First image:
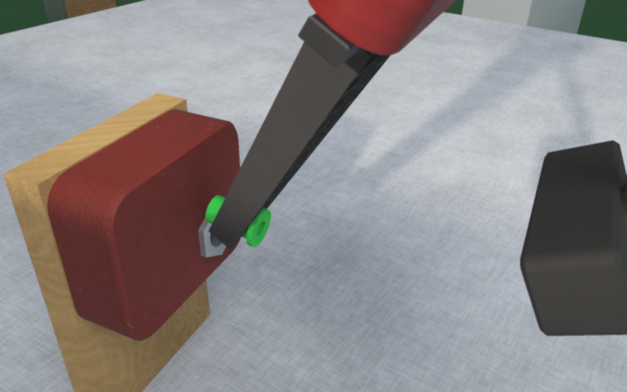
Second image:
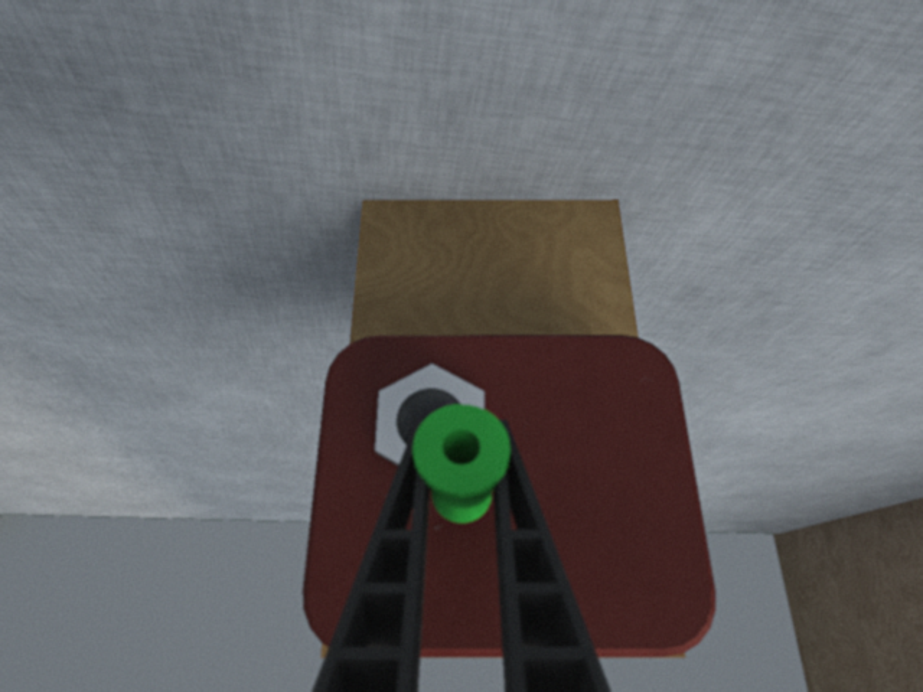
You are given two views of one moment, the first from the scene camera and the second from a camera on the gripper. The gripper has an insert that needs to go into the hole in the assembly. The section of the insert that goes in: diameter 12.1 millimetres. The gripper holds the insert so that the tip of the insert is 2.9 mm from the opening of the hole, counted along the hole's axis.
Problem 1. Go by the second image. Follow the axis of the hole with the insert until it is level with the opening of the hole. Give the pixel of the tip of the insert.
(461, 495)
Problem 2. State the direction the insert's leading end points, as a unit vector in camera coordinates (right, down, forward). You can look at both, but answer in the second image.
[0.00, 0.55, 0.83]
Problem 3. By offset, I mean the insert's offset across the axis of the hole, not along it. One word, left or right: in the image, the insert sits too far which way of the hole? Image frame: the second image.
right
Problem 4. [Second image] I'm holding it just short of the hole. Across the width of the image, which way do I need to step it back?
To the left.
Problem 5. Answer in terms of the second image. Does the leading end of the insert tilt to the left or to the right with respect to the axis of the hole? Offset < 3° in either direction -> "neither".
neither
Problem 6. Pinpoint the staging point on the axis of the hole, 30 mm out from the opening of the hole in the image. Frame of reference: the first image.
(280, 249)
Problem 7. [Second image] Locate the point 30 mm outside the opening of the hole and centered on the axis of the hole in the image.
(421, 362)
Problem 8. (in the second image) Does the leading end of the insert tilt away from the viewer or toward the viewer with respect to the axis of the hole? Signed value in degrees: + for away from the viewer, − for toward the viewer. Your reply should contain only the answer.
-7.2
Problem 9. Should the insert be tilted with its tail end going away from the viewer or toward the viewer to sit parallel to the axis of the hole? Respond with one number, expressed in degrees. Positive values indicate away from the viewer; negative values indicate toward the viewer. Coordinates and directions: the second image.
-7.2
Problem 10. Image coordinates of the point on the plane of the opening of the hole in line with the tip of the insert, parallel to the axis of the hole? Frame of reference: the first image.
(208, 207)
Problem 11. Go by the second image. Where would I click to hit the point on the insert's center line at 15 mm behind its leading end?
(461, 463)
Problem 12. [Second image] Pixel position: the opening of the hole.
(430, 420)
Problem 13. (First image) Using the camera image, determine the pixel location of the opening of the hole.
(219, 230)
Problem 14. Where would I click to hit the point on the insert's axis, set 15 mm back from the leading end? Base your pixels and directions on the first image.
(245, 222)
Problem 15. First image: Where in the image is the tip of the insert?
(214, 208)
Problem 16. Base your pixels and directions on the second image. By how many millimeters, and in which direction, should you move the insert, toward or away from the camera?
16.8 mm away from the camera
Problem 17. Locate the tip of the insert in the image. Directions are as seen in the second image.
(461, 492)
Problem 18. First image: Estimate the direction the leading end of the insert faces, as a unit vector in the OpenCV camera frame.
[-0.90, -0.35, 0.28]
